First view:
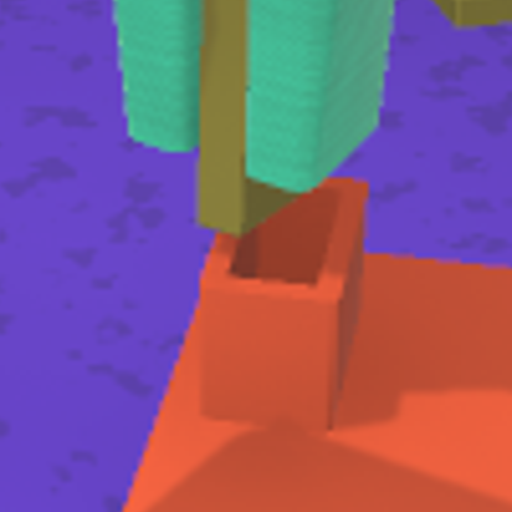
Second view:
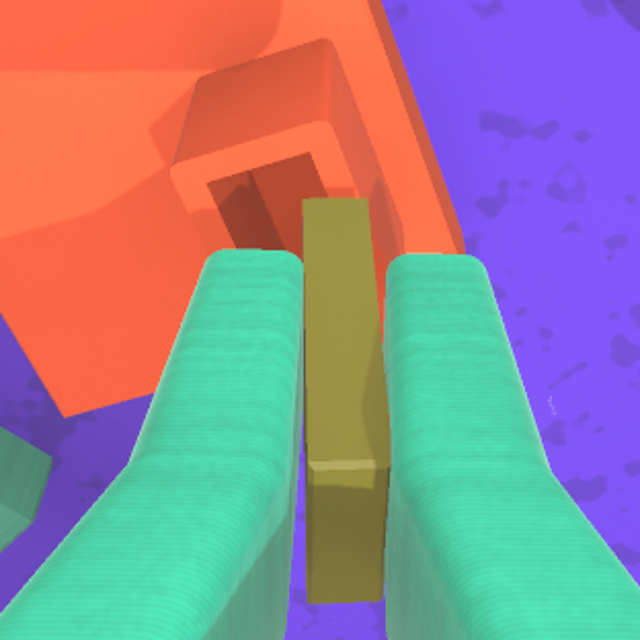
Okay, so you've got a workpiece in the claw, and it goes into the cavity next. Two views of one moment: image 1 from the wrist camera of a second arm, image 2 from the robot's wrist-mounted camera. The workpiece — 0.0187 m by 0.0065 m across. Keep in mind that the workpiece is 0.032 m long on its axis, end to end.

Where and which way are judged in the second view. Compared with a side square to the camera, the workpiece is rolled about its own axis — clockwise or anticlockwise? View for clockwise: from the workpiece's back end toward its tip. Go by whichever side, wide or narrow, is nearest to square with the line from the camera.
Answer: clockwise

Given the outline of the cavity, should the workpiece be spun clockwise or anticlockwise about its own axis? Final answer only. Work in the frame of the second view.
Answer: anticlockwise

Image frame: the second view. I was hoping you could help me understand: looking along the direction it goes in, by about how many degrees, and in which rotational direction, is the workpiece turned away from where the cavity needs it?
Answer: 20° clockwise

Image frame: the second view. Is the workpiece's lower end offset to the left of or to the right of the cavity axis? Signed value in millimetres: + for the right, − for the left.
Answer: 4.0

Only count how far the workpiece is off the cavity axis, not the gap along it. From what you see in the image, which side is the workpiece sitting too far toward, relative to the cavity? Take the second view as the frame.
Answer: The right

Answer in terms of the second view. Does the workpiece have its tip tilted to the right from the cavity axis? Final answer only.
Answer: no

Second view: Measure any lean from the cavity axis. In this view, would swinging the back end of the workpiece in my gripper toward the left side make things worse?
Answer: No

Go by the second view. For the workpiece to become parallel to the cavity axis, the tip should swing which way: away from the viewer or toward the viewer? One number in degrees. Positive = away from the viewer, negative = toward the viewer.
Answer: 7

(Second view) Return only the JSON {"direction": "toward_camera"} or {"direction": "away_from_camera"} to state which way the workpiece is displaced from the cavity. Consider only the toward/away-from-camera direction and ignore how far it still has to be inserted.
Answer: {"direction": "toward_camera"}
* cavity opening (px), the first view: (286, 231)
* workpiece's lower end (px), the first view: (256, 208)
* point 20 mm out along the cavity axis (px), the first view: (291, 94)
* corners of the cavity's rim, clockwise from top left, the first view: (259, 181), (343, 189), (317, 286), (226, 276)
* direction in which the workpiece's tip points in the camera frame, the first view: [-0.03, 0.85, 0.52]
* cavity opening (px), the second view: (296, 256)
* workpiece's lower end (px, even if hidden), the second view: (333, 263)
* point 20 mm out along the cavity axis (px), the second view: (287, 386)
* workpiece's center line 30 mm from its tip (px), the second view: (346, 522)
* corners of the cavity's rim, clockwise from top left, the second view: (205, 182), (309, 151), (380, 324), (284, 351)
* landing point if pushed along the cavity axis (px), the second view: (333, 247)
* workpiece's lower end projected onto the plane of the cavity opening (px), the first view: (255, 226)
